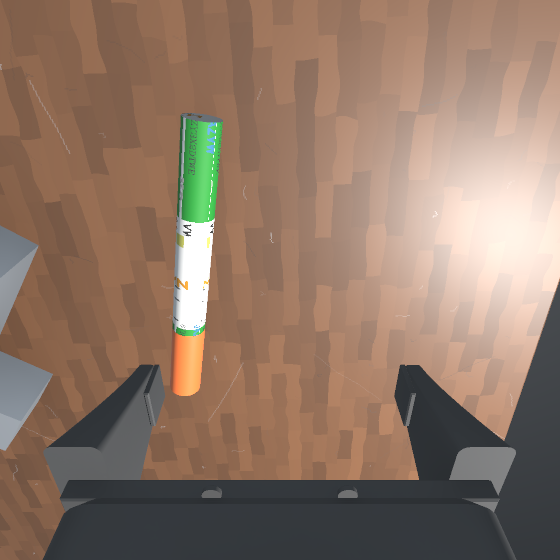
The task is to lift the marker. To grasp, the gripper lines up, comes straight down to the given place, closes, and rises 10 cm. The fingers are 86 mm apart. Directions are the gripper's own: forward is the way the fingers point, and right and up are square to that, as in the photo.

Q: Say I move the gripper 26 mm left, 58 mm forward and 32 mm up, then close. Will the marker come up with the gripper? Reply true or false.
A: true

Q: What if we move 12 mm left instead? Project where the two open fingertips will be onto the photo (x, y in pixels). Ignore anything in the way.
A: (129, 380) and (363, 380)

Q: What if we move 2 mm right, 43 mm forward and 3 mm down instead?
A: (190, 319) and (377, 319)

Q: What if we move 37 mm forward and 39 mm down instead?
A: (192, 386) and (367, 386)

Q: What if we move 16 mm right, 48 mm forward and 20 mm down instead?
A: (225, 341) and (400, 341)
